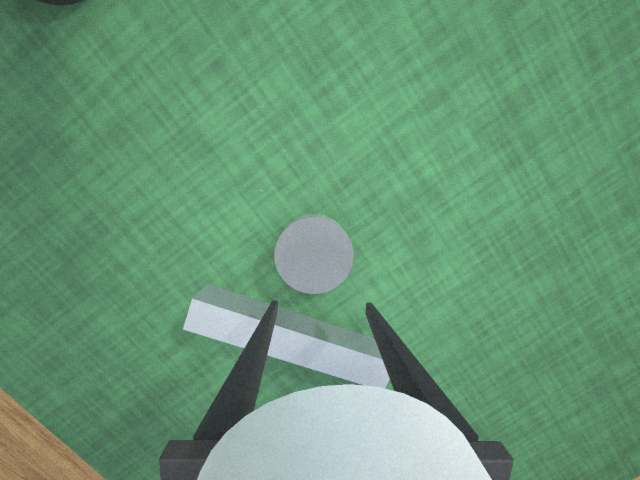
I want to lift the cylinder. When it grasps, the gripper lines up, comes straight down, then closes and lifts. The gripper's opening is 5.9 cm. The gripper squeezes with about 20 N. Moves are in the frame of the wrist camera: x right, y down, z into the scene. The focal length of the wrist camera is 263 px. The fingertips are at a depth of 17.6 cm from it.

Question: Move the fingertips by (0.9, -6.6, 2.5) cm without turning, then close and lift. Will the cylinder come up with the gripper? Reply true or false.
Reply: false

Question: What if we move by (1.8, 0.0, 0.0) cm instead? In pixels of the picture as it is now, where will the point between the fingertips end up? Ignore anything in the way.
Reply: (349, 307)

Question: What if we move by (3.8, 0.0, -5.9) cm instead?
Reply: (408, 340)

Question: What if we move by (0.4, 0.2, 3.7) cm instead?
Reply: (327, 298)

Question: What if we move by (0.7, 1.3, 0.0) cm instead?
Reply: (332, 326)

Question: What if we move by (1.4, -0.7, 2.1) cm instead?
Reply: (340, 290)

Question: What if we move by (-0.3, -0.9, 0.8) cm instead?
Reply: (318, 291)
